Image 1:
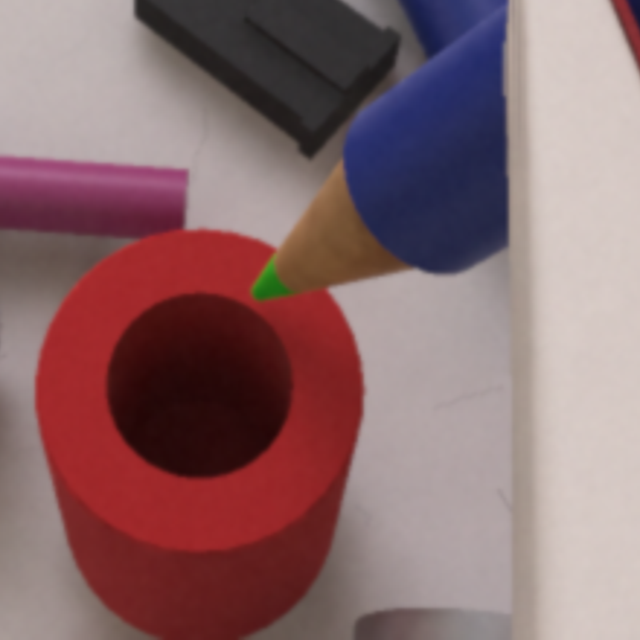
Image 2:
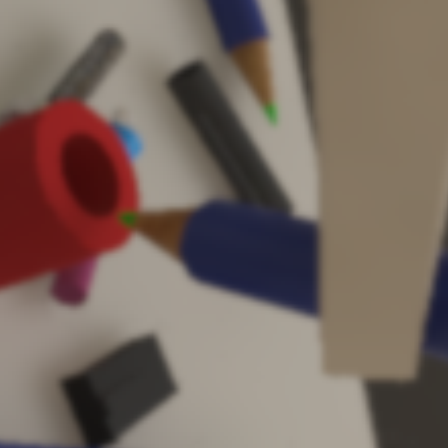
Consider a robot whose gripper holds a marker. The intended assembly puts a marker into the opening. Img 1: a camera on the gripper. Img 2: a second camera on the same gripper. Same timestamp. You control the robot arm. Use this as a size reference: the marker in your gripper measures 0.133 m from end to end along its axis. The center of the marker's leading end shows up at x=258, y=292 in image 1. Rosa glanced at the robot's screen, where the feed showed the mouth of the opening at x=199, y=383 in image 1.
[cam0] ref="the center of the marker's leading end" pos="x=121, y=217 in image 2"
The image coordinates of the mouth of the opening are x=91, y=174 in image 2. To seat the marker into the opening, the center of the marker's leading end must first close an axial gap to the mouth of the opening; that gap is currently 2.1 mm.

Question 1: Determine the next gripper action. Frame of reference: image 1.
Swing the marker's rear end 29.8° left and 3.8° to the near side, pivoting on its leading end. Move the marker 5.1 mm left and 7.9 mm to the near side. Then guide it straight in.
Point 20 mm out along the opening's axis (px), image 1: x=199, y=305
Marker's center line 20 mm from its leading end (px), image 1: x=382, y=210
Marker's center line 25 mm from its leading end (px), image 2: x=211, y=241
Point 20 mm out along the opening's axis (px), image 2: x=177, y=141
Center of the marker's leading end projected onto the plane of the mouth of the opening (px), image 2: x=112, y=220
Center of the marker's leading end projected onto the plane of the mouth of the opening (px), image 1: x=258, y=300
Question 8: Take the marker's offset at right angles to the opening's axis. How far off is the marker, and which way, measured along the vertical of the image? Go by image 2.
9.3 mm toward the bottom
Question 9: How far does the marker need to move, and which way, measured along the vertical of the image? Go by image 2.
9.3 mm toward the top
